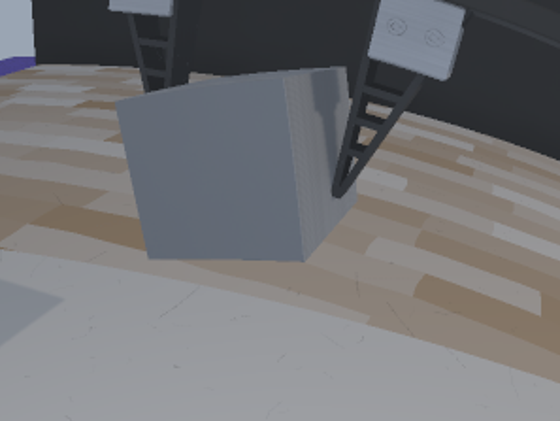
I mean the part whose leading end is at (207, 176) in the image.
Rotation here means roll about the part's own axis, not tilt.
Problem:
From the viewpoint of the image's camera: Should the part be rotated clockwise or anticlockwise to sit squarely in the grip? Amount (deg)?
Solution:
19° clockwise
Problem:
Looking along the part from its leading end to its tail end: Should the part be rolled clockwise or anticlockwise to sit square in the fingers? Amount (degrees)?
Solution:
19° clockwise
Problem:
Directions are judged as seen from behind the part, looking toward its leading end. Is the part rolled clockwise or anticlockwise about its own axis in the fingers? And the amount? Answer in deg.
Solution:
19° clockwise
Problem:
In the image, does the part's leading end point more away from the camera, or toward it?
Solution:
Toward
